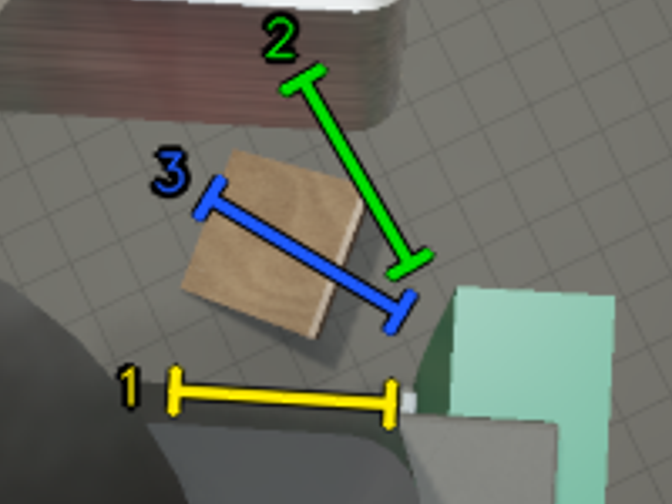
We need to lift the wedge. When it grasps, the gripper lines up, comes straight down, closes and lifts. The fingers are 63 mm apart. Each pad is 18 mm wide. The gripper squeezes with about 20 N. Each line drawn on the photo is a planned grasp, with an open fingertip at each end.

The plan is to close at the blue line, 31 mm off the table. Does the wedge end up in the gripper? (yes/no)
no
